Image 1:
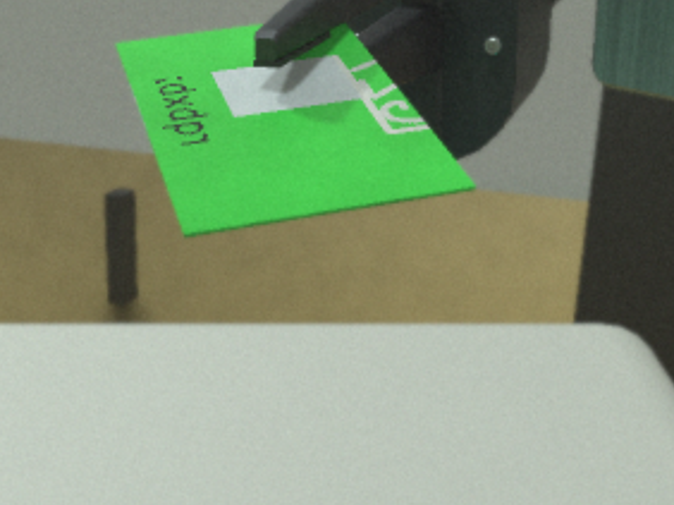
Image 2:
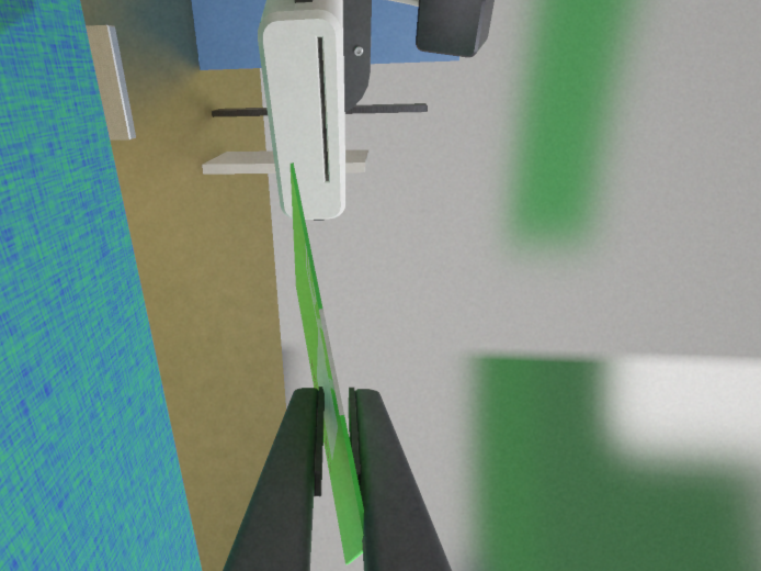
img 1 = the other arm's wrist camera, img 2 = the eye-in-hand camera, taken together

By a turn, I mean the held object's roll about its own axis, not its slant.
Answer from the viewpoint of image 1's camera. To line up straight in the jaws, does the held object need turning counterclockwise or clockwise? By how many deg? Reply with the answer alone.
1.4° clockwise
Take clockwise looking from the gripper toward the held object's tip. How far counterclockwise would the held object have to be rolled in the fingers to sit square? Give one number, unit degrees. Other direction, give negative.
1.4
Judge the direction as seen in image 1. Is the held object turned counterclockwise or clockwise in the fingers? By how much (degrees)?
1.4° counterclockwise
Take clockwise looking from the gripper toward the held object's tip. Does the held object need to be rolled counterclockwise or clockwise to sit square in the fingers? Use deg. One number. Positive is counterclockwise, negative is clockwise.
1.4
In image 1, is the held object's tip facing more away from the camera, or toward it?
Toward
